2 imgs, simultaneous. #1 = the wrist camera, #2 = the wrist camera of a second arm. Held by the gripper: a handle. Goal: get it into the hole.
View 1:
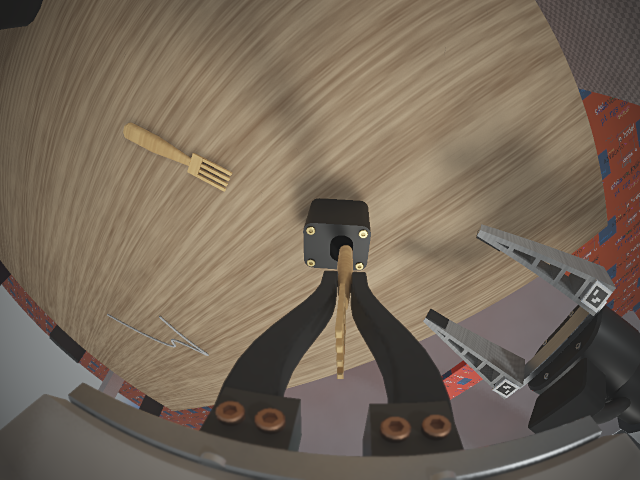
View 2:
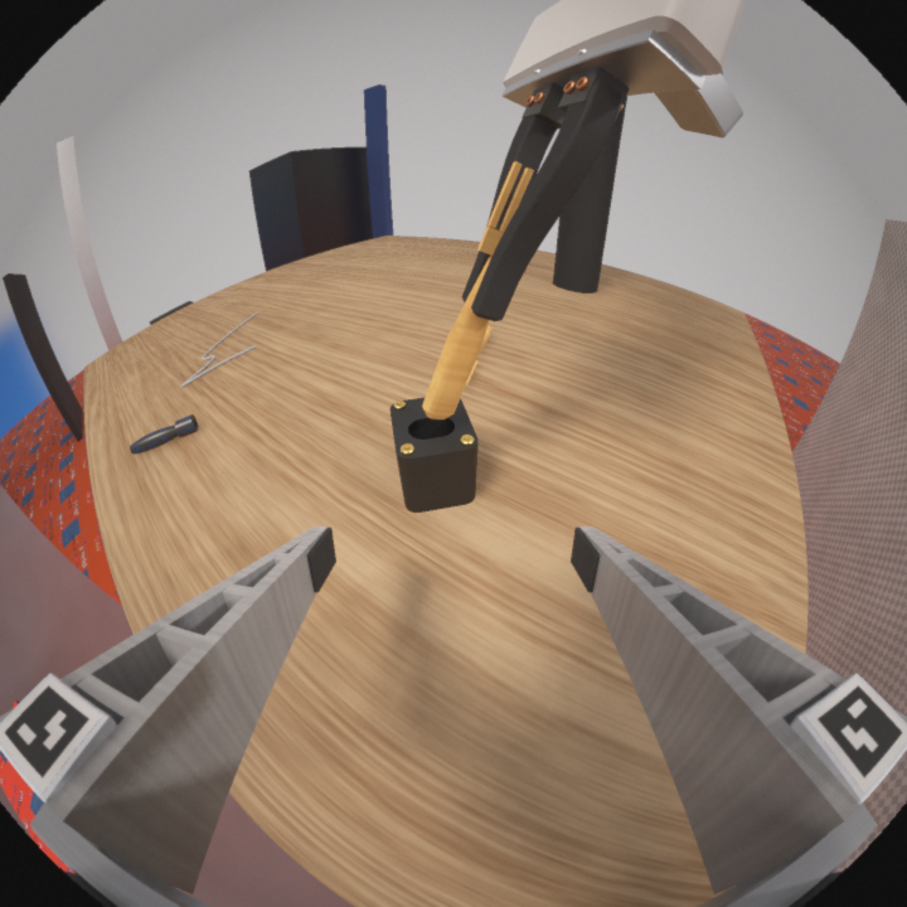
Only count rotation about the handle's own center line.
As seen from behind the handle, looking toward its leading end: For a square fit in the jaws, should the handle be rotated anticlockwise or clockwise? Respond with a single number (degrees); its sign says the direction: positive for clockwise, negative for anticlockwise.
5
